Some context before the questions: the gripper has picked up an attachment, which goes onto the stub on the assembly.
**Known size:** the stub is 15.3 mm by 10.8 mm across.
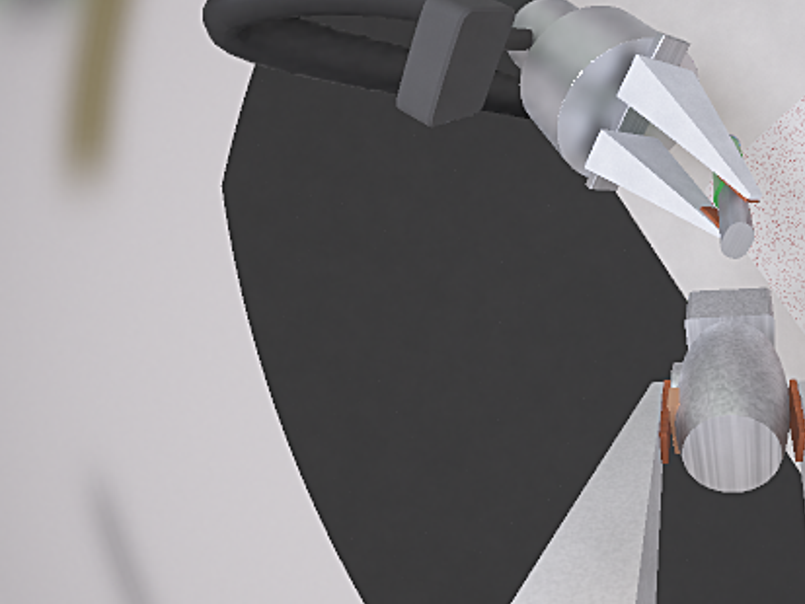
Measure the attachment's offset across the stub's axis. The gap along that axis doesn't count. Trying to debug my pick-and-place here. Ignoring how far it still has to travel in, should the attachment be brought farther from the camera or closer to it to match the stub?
Closer
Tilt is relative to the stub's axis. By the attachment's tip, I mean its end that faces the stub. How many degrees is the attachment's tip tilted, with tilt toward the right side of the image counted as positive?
2°
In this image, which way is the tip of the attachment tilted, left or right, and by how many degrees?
Right, 2 degrees
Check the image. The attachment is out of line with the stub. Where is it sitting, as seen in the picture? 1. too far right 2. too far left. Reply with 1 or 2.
2
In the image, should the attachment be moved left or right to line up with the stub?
Right
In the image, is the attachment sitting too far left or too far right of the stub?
Left
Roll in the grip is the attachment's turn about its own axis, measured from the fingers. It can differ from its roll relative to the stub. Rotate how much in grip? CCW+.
-4°
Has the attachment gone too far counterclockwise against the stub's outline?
Yes
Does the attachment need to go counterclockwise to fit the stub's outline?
No
